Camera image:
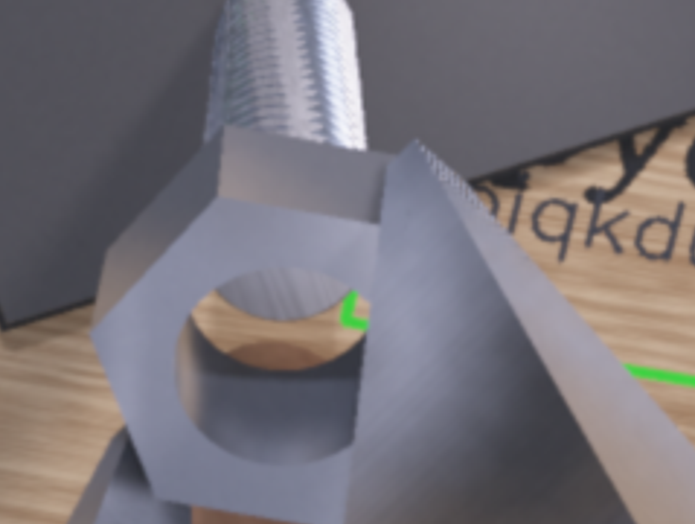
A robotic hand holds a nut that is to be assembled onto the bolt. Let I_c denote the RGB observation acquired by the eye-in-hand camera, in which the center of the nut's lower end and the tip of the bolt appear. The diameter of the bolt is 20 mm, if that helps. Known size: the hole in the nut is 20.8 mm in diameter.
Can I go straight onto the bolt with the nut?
Yes. It's lined up and straight, so slide it straight on.

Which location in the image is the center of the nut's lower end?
[283, 280]

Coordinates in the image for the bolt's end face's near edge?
[283, 166]

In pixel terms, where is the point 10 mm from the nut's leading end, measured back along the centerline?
[283, 329]

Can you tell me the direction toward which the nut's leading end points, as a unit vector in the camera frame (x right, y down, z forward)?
[0.00, -0.24, 0.97]

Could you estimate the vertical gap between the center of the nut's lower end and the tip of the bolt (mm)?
7.9

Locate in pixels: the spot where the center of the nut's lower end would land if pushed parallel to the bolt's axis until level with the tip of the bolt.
[283, 244]

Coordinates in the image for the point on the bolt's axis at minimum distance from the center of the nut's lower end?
[283, 279]

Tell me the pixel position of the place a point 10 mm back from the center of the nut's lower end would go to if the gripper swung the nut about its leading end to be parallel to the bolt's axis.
[283, 330]

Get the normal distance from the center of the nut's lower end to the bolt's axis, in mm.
0.1
